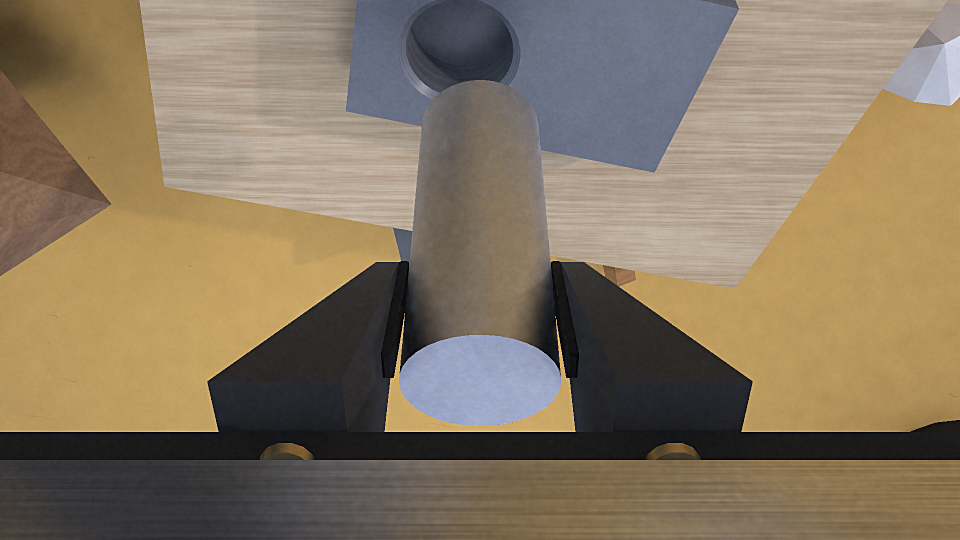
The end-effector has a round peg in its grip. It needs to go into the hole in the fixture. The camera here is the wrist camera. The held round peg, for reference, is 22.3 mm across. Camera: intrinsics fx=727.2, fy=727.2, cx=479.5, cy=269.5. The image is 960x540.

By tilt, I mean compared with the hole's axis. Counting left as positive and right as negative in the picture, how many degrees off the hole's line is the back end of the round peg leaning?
-1.8°

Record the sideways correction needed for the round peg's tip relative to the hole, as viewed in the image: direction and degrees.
Right, 1.8°

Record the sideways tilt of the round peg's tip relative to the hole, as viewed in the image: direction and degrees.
Left, 1.8°

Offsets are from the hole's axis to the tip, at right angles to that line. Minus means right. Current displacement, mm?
-5.3 mm

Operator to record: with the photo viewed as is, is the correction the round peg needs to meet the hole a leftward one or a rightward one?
Leftward

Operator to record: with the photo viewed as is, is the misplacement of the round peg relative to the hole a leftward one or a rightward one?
Rightward
